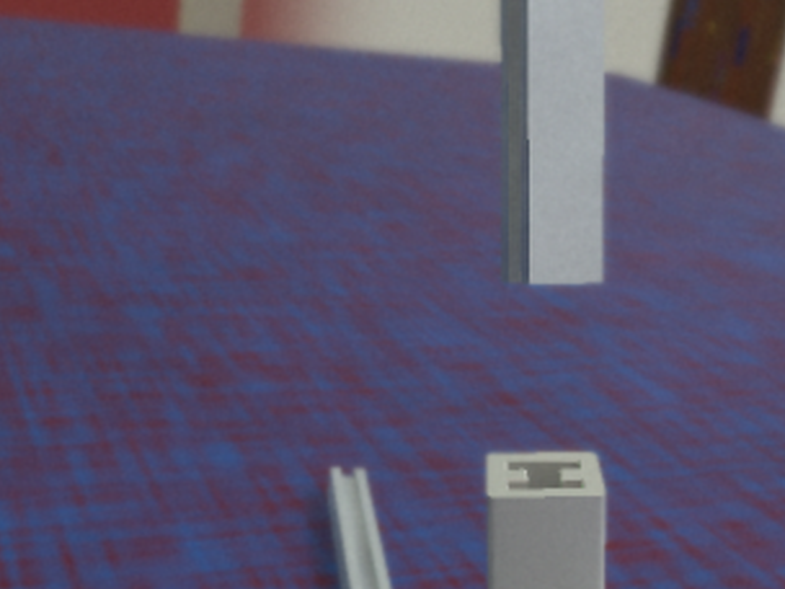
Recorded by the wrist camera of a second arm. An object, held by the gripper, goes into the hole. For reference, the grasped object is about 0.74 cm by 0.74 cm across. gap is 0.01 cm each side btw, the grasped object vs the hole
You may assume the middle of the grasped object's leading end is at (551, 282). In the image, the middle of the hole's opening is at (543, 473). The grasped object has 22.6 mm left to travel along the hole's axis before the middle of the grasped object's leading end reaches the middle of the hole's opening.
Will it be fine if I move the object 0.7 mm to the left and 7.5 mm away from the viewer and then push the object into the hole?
Not yet. Swing the object's rear end 12 degrees toward the viewer, pivoting on its tip. Roll it 19 degrees clockwise, as seen from its rear end. Then make that move, and slide it straight in.
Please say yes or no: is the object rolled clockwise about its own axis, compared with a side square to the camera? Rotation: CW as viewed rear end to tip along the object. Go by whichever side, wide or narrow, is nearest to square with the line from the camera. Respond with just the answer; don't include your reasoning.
No
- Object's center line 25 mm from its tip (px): (550, 15)
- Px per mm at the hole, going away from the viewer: 3.6
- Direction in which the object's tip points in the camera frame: [0.01, 1.00, 0.07]
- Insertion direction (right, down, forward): [0.01, 0.96, 0.28]
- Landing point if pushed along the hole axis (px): (550, 502)
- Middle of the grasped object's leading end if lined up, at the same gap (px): (544, 265)
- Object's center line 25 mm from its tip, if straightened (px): (553, 10)
